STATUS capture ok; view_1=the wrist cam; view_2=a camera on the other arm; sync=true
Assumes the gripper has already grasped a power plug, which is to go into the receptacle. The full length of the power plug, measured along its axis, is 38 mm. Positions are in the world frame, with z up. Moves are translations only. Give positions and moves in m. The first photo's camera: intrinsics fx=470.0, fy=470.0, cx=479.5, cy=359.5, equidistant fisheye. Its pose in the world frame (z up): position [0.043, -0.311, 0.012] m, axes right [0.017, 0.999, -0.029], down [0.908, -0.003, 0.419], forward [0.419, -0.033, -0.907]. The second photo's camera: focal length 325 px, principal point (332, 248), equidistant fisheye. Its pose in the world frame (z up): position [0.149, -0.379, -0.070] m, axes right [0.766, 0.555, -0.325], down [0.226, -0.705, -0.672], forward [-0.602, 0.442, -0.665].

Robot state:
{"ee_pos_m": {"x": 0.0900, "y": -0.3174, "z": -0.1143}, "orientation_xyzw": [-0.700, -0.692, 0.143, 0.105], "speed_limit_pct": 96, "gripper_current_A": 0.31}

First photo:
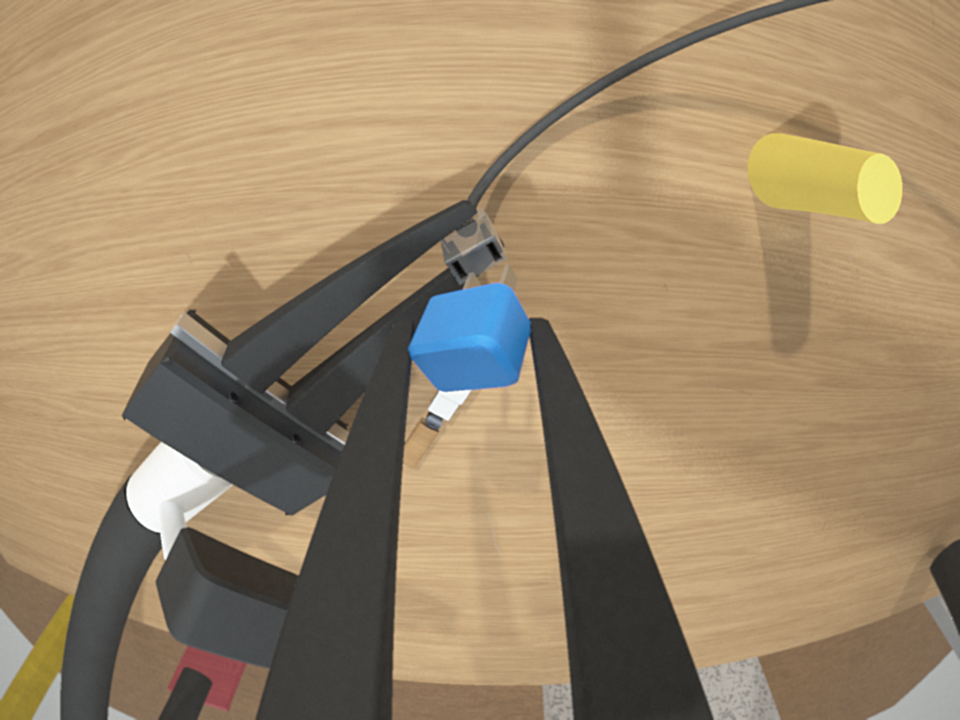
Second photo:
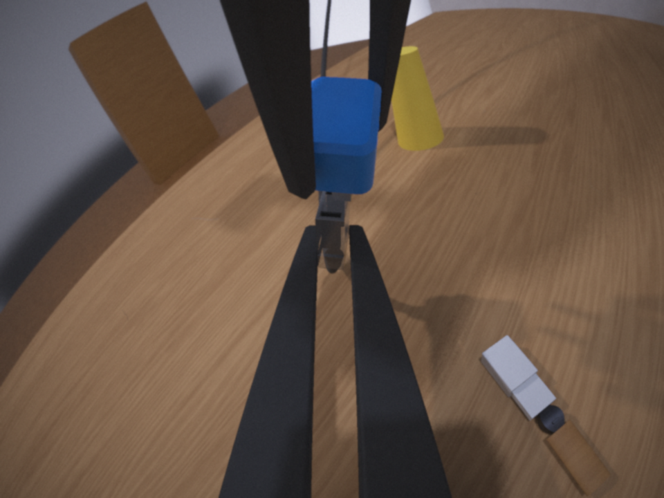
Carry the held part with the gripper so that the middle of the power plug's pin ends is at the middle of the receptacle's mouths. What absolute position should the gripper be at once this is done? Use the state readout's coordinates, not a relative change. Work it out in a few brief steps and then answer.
Now at {"x": 0.0900, "y": -0.3174, "z": -0.1143}
Move by {"x": -0.0034, "y": -0.0054, "z": -0.0052}
x: 0.0900 - 0.0034 = 0.0866
y: -0.3174 - 0.0054 = -0.3228
z: -0.1143 - 0.0052 = -0.1195
Final answer: {"x": 0.0866, "y": -0.3228, "z": -0.1195}
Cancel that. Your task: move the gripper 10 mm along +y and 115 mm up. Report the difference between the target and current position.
{"x": 0.0000, "y": 0.0100, "z": 0.1150}
